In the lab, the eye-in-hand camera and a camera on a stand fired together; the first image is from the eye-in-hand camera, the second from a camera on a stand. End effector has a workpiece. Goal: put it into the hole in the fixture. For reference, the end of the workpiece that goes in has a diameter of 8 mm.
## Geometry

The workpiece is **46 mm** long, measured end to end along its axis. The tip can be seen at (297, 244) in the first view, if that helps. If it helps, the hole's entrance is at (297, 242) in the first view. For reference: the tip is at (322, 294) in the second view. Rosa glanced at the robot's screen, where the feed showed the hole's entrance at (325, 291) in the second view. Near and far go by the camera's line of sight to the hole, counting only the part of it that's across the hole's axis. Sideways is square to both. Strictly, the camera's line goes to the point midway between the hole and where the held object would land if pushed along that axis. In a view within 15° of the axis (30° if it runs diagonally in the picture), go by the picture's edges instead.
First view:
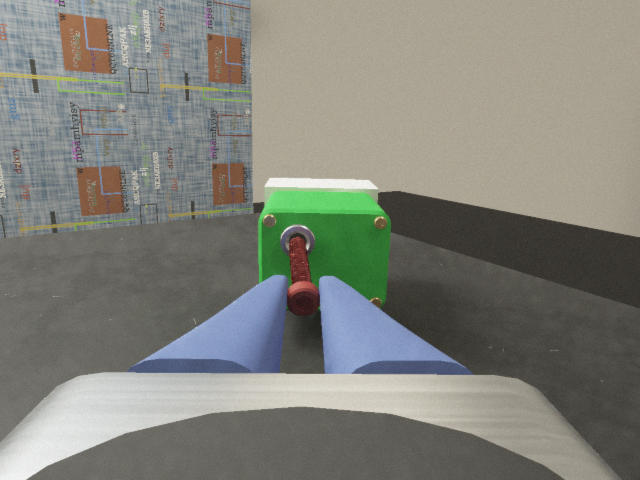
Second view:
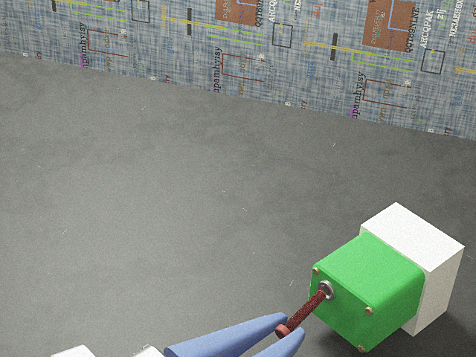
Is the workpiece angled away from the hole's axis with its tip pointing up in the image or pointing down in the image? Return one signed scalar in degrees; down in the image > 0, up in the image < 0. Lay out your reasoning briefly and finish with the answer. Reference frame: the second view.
Tip at (322, 294)
30 mm back along its center line: (295, 320)
If it were straight, that would be at (293, 313)
The difference has a component of 7.0 px down in the image
At about 1.41 px/mm, that's 7.0 / 1.41 = 5.0 mm
Its rear end leans asin(5.0 / 30) = 10° that way, so its tip points up in the image
So: -10
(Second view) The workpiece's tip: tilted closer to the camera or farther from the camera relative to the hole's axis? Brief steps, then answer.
Tip at (322, 294)
30 mm back along its center line: (295, 320)
If it were straight, that would be at (293, 313)
The difference has a component of 3.0 px farther from the camera
At about 0.73 px/mm, that's 3.0 / 0.73 = 4.1 mm
Its rear end leans asin(4.1 / 30) = 8° that way, so its tip points closer to the camera
So: closer
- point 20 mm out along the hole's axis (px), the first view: (296, 255)
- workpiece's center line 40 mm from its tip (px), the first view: (302, 293)
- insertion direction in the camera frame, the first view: [-0.03, -0.26, 0.97]
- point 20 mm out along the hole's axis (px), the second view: (306, 304)
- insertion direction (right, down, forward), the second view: [0.74, -0.40, 0.55]
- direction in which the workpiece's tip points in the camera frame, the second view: [0.68, -0.58, 0.45]
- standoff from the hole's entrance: 3.6 mm
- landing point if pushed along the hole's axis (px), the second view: (325, 291)
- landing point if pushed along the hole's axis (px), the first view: (297, 242)
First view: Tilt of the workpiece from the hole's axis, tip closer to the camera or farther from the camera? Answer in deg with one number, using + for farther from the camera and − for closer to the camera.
-11
